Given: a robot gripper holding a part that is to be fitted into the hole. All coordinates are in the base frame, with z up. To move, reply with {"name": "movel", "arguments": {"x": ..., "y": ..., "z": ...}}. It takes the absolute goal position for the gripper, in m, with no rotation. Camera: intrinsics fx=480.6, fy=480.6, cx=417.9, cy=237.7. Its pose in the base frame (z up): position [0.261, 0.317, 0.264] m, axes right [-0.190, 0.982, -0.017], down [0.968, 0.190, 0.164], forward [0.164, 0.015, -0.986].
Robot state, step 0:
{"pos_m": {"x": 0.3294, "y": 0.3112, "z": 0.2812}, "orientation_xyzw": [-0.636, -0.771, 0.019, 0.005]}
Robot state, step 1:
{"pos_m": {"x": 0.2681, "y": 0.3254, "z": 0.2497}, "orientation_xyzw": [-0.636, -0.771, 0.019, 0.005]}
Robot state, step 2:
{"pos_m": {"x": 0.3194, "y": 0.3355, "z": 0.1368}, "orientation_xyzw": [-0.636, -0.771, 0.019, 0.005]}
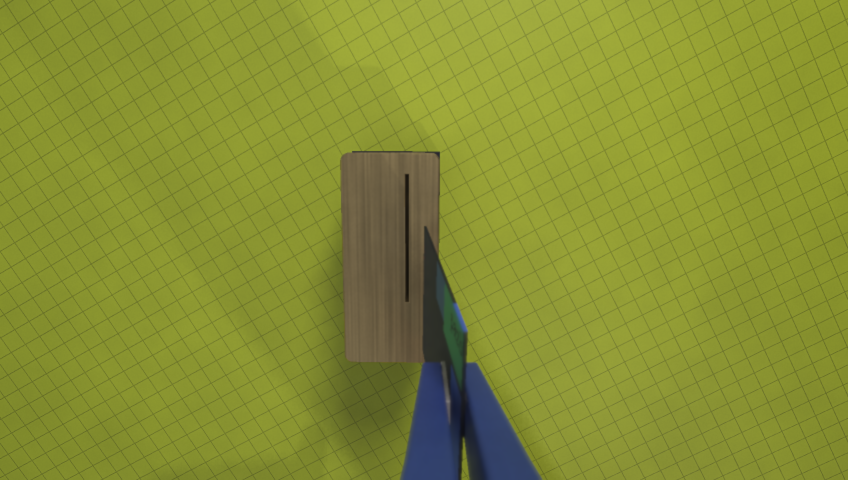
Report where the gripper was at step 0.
{"x": 0.3294, "y": 0.3112, "z": 0.2812}
